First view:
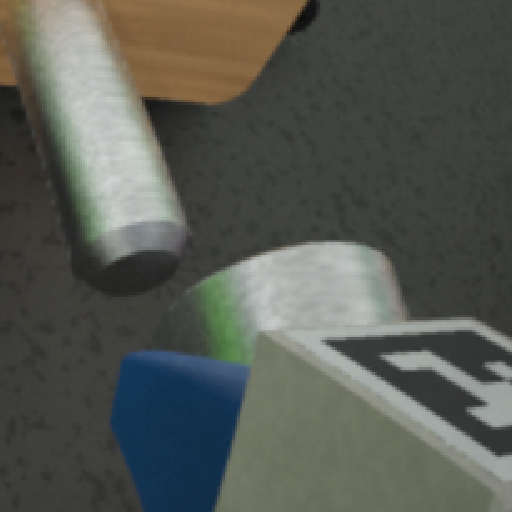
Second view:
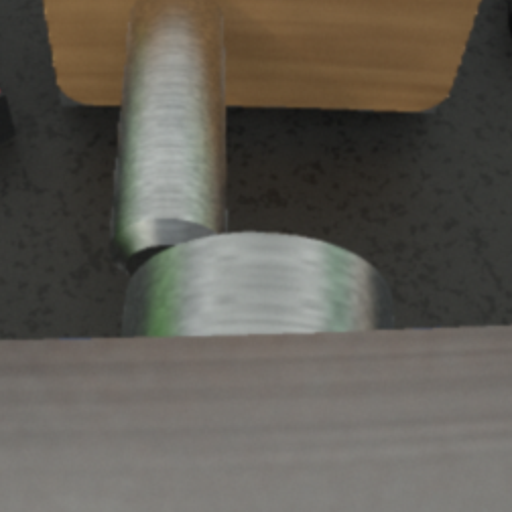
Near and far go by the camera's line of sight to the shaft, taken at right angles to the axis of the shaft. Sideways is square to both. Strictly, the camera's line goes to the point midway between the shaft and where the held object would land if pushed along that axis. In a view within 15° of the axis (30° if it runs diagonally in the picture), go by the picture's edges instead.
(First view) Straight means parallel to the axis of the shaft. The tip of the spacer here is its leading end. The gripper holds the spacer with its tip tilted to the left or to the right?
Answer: The tip is tilted to the right.
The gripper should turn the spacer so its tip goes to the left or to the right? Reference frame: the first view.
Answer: So the tip goes to the left.
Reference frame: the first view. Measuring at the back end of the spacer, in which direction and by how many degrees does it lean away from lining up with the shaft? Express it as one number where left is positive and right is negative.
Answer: +2.3°
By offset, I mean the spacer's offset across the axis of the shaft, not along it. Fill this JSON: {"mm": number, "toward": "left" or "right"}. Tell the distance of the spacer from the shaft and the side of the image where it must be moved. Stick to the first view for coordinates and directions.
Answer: {"mm": 12, "toward": "left"}
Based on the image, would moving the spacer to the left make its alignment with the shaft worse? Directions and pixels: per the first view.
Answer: No
